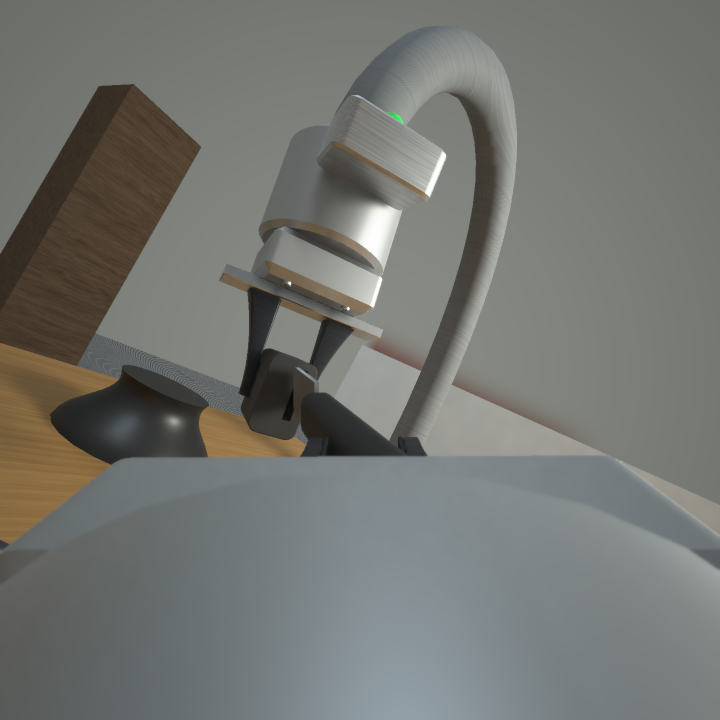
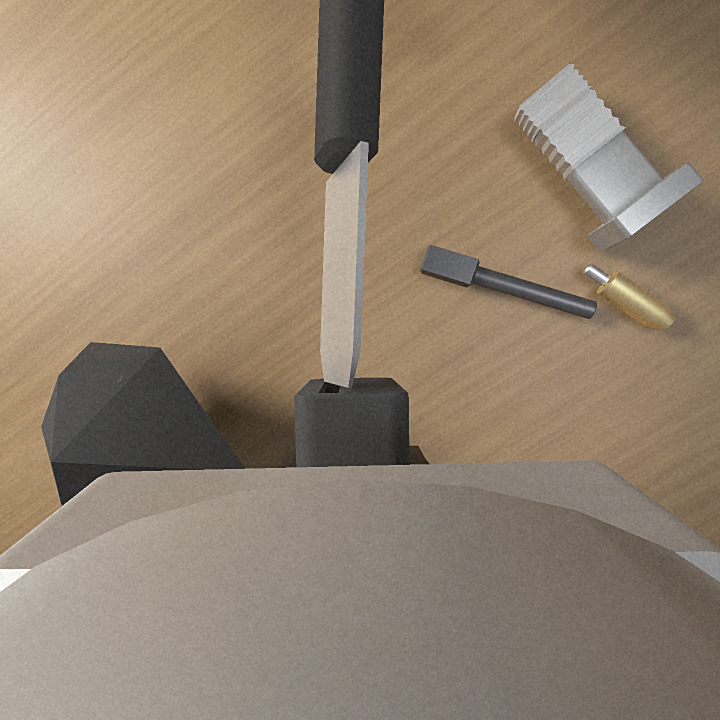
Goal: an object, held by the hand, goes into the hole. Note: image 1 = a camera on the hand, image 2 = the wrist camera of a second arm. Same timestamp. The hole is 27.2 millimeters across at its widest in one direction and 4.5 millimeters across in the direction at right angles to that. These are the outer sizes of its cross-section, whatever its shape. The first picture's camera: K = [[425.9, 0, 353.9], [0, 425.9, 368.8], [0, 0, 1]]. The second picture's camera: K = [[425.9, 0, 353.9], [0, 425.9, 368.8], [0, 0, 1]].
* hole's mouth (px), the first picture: (295, 395)
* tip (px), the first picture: (294, 389)
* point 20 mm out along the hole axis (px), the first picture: (304, 403)
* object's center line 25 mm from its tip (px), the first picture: (303, 399)
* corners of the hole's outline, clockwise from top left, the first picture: (300, 368), (308, 371), (289, 421), (281, 419)
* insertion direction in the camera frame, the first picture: [-0.36, -0.13, 0.93]
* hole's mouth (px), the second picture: (331, 386)
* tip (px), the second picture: (336, 384)
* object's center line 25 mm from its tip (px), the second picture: (340, 281)
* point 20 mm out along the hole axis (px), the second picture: (328, 306)
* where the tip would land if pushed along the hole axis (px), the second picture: (337, 387)
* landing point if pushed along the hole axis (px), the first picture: (294, 389)

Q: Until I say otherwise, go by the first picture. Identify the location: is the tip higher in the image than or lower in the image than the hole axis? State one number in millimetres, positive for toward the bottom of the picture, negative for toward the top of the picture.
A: -3.2

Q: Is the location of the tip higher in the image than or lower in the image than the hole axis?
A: higher

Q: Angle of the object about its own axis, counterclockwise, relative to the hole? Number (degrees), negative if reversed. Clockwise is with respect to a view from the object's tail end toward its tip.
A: 20.8

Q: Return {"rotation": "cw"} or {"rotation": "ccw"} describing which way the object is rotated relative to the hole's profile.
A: {"rotation": "ccw"}

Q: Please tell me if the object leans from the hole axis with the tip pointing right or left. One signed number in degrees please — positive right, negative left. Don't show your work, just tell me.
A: 3.7
